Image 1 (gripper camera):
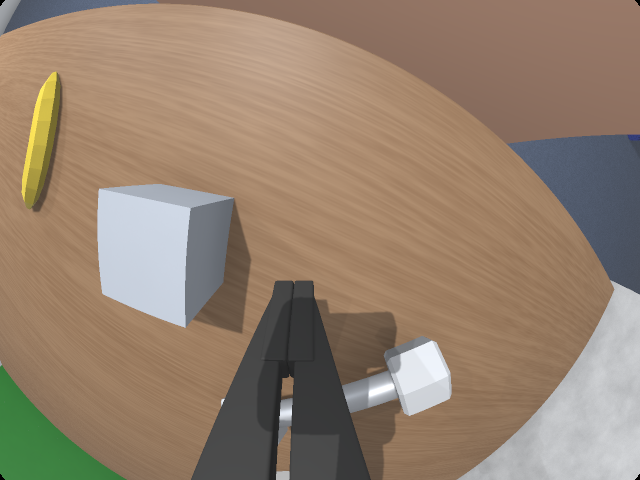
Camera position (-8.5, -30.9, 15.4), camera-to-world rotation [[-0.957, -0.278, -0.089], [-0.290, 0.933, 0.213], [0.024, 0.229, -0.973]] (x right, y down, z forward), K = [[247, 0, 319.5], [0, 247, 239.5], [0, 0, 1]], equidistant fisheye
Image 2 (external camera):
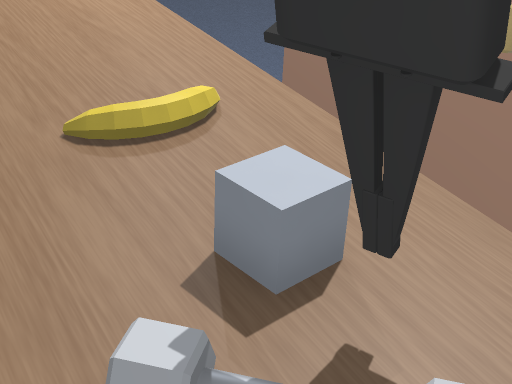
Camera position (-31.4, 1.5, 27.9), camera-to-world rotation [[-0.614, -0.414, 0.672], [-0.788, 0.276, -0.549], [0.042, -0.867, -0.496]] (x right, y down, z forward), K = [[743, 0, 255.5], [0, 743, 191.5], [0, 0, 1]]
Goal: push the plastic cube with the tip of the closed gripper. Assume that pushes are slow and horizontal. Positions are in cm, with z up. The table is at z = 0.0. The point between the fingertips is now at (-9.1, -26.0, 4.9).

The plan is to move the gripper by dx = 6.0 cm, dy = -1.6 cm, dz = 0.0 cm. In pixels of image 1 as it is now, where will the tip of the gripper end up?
(183, 223)

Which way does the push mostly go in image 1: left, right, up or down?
left

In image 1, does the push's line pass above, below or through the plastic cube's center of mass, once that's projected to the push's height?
Above it

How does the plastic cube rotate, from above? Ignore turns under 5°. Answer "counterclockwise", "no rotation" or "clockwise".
counterclockwise

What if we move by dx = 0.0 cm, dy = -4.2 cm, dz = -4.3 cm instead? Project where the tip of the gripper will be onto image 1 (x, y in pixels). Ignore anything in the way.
(318, 197)

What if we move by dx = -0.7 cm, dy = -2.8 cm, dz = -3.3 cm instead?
(324, 226)

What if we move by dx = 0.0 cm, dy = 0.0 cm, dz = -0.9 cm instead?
(296, 283)

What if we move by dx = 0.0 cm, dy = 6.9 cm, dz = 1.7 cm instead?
(262, 407)

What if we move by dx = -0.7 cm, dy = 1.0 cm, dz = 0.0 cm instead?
(303, 311)

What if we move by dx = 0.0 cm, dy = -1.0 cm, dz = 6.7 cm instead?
(285, 380)

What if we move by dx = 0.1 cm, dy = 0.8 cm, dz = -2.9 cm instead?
(293, 280)
